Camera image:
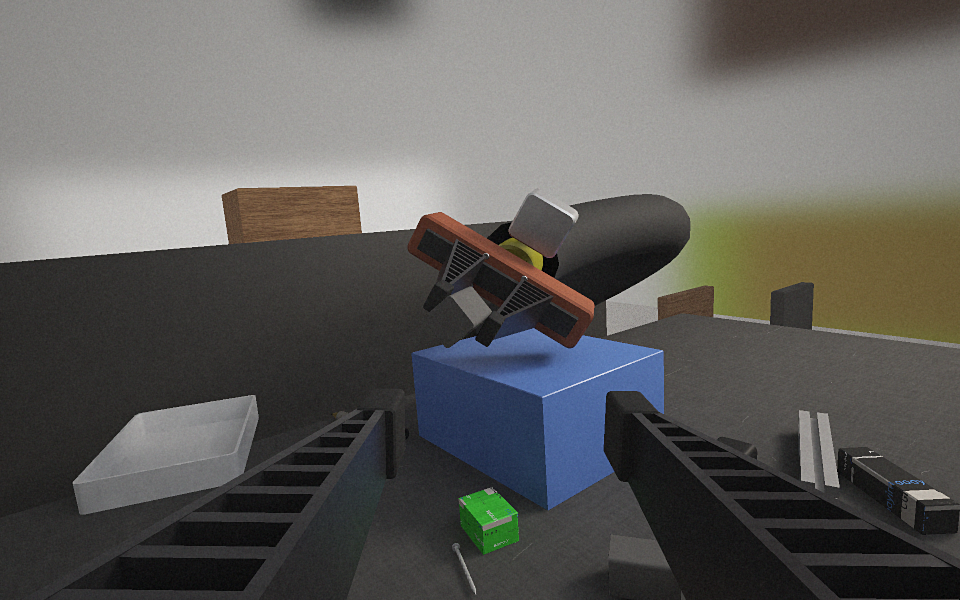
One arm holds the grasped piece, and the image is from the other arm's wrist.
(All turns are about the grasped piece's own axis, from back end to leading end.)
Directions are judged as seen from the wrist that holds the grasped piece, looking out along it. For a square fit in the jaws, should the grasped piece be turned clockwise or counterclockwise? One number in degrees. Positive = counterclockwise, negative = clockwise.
-19

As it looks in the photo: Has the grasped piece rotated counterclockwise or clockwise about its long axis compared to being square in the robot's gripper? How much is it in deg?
19° clockwise

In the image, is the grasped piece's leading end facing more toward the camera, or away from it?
toward

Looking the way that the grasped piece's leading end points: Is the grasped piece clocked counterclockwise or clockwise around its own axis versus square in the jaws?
counterclockwise
